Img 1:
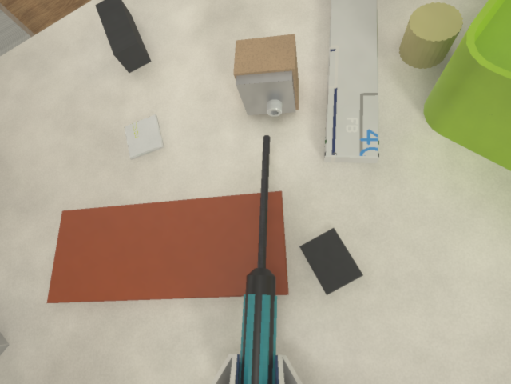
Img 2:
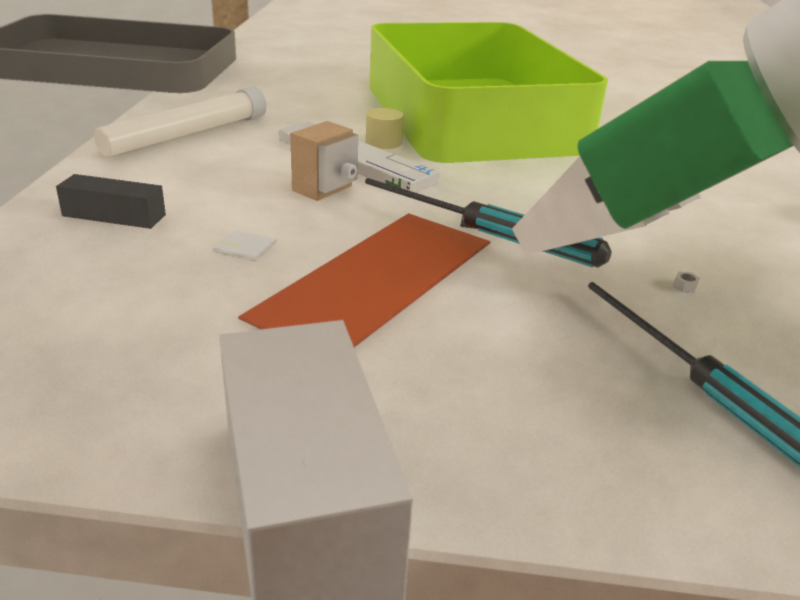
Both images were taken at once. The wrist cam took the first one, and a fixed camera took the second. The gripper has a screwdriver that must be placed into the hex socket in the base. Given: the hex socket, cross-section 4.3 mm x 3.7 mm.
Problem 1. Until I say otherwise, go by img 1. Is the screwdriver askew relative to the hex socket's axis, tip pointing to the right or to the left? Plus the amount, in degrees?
0°

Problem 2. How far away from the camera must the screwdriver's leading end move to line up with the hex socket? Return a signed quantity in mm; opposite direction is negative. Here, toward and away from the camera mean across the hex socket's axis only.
-1

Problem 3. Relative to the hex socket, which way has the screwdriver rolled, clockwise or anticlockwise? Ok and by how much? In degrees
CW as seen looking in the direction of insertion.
Hard to tell from this view: probably between 30° clockwise and 8° anticlockwise. I'd look again from closer, or from another side.

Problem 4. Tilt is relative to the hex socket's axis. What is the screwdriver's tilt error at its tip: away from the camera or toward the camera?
The tip is off by 3° away from the camera.

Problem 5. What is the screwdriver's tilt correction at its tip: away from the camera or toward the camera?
The tip needs 3° toward the camera.

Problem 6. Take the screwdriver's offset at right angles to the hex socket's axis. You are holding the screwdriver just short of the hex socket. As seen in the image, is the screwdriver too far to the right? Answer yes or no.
No

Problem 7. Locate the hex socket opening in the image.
(274, 112)

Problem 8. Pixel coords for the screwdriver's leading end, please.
(266, 136)

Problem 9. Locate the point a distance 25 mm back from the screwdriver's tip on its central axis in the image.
(264, 185)

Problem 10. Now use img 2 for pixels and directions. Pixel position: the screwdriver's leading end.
(366, 180)

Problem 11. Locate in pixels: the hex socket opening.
(352, 172)

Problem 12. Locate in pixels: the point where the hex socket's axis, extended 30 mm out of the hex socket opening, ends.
(397, 188)

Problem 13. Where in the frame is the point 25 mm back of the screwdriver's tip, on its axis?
(405, 192)

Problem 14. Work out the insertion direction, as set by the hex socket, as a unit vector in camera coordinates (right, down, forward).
[-0.78, -0.37, 0.51]

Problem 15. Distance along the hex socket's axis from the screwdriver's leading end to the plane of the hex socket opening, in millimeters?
12 mm

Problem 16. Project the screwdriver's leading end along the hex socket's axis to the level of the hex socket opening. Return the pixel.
(348, 173)

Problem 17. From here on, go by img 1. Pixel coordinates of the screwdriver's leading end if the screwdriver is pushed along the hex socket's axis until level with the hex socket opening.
(267, 113)

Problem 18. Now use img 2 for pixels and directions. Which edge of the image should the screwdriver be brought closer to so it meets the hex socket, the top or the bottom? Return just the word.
top

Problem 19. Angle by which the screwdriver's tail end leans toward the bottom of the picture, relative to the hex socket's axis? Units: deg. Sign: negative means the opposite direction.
-3

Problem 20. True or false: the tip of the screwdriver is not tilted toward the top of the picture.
True
